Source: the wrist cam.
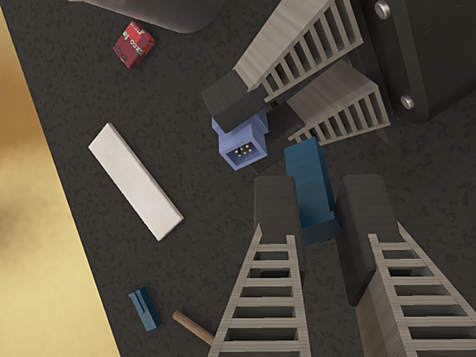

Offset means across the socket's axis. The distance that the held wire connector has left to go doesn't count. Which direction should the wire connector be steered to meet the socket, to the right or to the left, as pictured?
It should be steered to the left.
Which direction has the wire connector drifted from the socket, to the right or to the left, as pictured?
It has drifted to the right.
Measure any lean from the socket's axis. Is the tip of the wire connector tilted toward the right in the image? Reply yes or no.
yes
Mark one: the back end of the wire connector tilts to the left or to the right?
left
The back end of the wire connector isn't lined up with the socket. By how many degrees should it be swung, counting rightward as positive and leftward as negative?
+3.6°
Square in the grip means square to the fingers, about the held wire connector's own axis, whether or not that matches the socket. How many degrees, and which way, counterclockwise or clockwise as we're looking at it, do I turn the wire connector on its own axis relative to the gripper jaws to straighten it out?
30.0 degrees clockwise
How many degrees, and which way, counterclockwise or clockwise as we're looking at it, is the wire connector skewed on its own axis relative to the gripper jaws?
30.0 degrees counterclockwise
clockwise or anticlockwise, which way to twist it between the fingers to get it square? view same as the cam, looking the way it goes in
clockwise
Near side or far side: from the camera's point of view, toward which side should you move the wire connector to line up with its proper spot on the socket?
Far side
